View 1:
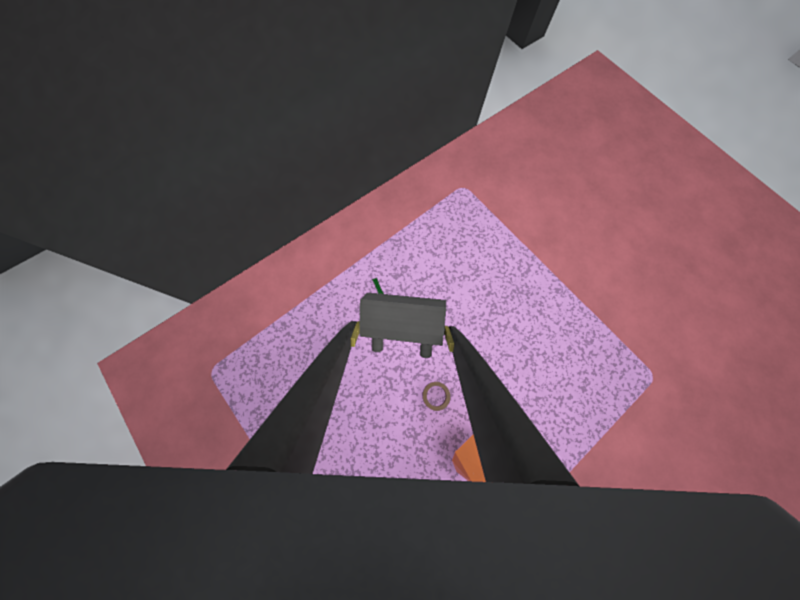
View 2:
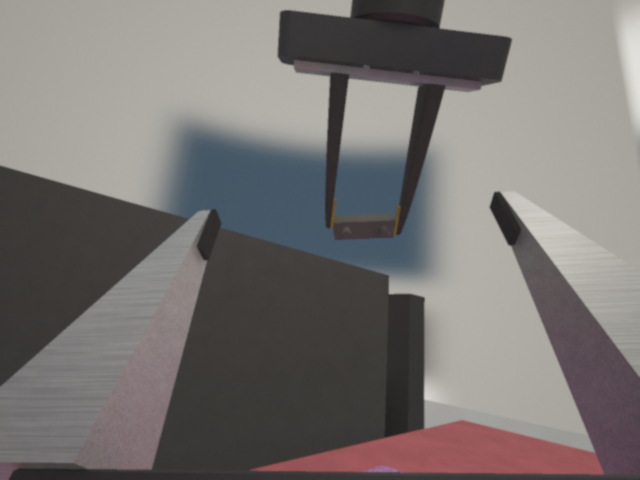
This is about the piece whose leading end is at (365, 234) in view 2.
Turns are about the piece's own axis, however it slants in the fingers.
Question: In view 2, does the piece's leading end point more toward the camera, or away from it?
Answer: Toward

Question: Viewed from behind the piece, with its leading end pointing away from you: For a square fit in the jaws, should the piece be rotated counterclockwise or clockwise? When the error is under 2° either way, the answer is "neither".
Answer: Counterclockwise

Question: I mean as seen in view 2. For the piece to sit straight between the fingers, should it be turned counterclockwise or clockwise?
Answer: Clockwise

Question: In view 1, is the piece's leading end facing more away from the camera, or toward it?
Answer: Away
